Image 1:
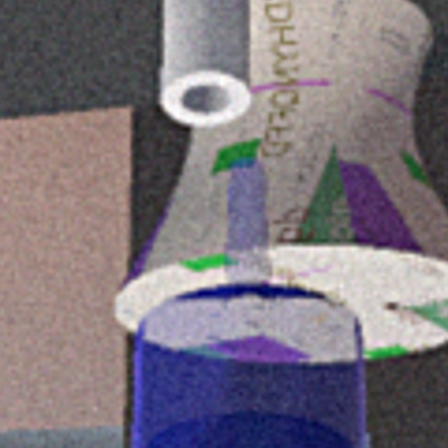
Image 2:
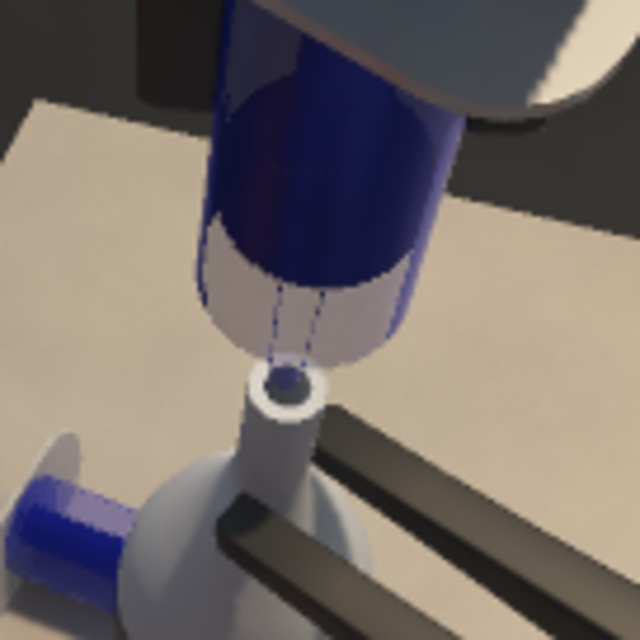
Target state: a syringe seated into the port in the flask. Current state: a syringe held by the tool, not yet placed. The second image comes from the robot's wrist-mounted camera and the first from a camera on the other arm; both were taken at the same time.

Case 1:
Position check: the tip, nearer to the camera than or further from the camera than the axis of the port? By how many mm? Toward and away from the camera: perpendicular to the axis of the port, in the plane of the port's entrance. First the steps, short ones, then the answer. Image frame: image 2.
Image 2: tip at (283, 375), port at (287, 386)
Image 1: tip at (247, 168), port at (206, 99)
Let g be the gap along the axis, d the offset away from image 2's camera, and s the offset to the right in image 2
s ≈ -0.7 mm
In image 2 it looks 1.0 mm out along the axis: 0.52 g + 0.85 d = 1.0
In image 1 it looks 6.7 mm out along the axis: 0.81 g + 0.2 d - 0.55 s = 6.7
Solving: g = 8.8 mm, d = -4.2 mm
=> nearer, 4.2 mm
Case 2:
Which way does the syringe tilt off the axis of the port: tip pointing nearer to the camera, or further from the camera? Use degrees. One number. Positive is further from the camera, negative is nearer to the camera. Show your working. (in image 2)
Tip at (283, 375)
50 mm back along its center line: (350, 54)
If it were straight, that would be at (350, 54)
The difference has a component of 0.0 px further from the camera
At about 9.89 px/mm, that's 0.0 / 9.89 = 0.0 mm
Its back end leans asin(0.0 / 50) = 0° that way
=> 0
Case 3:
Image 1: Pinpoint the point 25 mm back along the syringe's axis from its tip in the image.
(248, 398)
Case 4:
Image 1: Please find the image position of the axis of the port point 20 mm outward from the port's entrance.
(205, 271)
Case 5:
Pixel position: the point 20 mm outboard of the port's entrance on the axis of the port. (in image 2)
(309, 284)
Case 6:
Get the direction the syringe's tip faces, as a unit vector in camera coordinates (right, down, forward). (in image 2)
[-0.05, 0.35, 0.93]
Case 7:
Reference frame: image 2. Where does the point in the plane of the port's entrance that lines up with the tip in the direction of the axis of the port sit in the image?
(275, 417)
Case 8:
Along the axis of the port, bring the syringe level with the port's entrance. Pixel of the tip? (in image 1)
(247, 94)
